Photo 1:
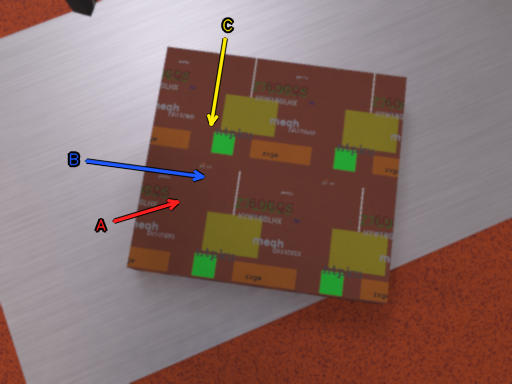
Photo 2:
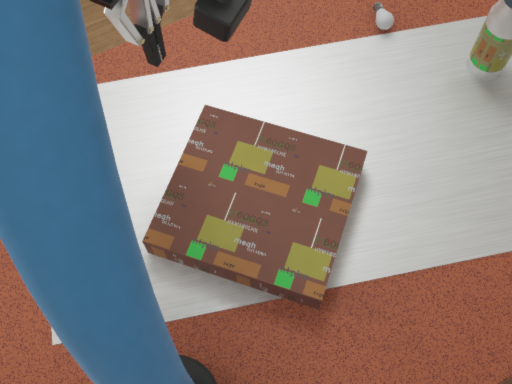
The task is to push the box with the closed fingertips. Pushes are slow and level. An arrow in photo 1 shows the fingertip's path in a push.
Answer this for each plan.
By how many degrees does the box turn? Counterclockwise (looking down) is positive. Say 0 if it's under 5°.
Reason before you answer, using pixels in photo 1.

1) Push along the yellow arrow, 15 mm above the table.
Center of mass: (271, 174)
Path: (225, 39) to (211, 124)
Looking along the push, its line passes 52 mm right of the center of mass.
Pushing on the right turns it counterclockwise.
Answer: 17
